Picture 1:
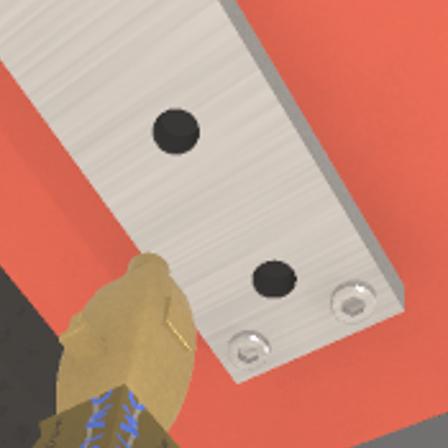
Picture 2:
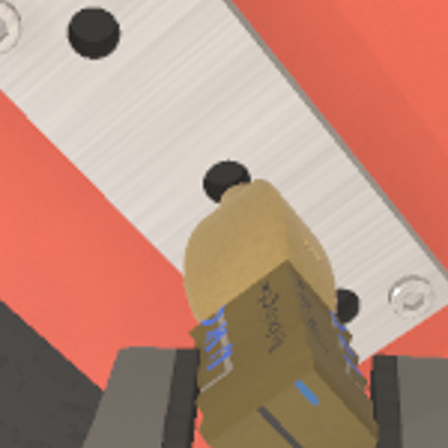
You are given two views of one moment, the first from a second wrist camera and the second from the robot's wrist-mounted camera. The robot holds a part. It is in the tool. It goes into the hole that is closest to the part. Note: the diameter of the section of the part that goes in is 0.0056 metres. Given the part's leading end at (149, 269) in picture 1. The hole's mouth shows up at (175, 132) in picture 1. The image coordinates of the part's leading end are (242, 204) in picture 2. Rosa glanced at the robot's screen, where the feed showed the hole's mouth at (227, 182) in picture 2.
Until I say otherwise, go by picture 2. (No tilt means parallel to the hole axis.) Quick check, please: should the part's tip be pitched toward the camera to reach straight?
Yes
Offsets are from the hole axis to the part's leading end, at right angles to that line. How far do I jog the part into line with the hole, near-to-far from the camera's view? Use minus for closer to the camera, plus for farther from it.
+8.5 mm
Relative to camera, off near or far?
Near
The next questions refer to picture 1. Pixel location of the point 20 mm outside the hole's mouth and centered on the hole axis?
(152, 199)
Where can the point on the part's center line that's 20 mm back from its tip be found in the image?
(125, 368)
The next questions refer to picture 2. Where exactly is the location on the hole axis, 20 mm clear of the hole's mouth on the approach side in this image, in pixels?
(243, 255)
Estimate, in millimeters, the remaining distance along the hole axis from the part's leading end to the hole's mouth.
22.7 mm
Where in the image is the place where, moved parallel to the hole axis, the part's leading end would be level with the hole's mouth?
(223, 125)
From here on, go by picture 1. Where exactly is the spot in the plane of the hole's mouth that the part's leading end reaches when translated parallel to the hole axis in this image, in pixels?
(174, 189)
